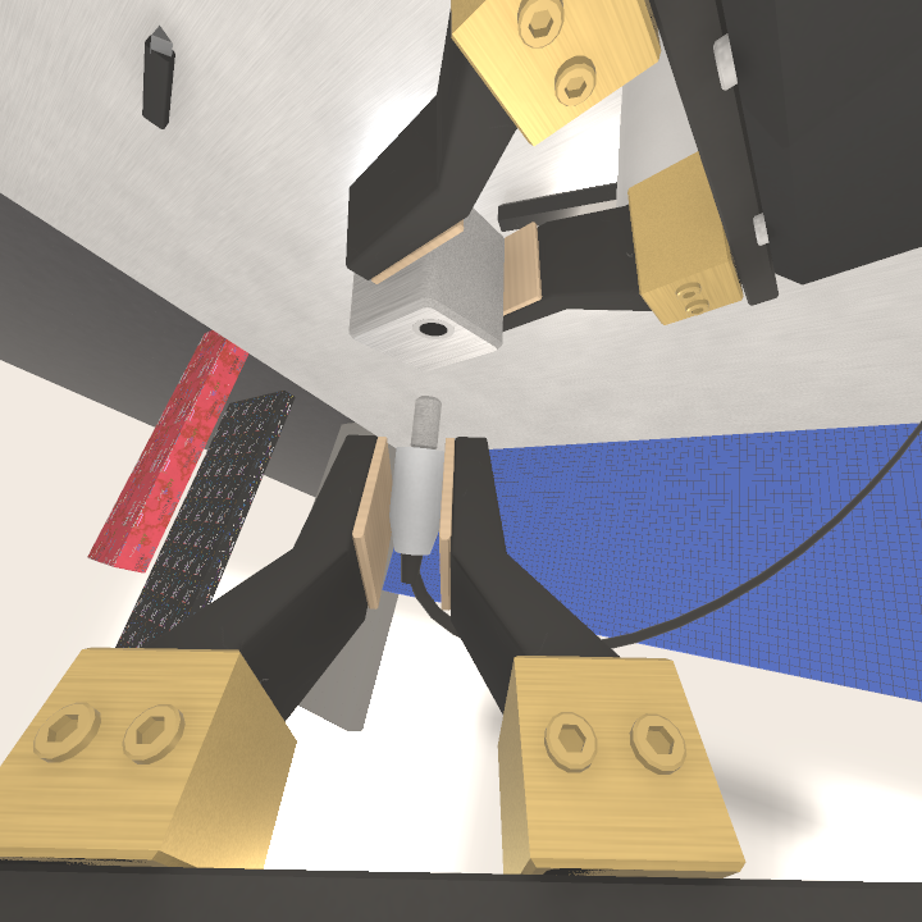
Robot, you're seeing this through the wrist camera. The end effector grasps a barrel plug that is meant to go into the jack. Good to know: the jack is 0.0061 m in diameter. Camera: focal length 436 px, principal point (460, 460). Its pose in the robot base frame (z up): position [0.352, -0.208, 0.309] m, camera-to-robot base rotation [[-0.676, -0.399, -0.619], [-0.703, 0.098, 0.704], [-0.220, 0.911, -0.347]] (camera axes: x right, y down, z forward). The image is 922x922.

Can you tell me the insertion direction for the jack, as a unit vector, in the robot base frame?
[0.26, 0.00, -0.97]
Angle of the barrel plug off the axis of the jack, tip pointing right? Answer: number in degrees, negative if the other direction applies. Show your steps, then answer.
Tip at (429, 397)
30 mm back along its center line: (413, 543)
If it were straight, that would be at (421, 545)
The difference has a component of 8.4 px left
At about 5.05 px/mm, that's 8.4 / 5.05 = 1.7 mm
Its back end leans asin(1.7 / 30) = 3° that way, so its tip points right
Final answer: 3
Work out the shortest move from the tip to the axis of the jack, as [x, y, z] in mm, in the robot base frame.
[-0.2, 0.0, -0.1]
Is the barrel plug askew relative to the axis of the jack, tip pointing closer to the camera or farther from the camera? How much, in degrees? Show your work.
If it were straight, the barrel plug would be seen about 72° from end-on
It's seen about 78° from end-on
Its back end leans 78 - 72 = 6° farther from the camera, so its tip points closer to the camera
Final answer: Closer, 6°
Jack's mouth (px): (433, 329)
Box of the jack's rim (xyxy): [419, 322, 447, 336]
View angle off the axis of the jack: 63°
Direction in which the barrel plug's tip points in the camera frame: [0.10, -0.99, 0.07]
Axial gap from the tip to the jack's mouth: 15.3 mm
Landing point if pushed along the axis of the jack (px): (432, 329)
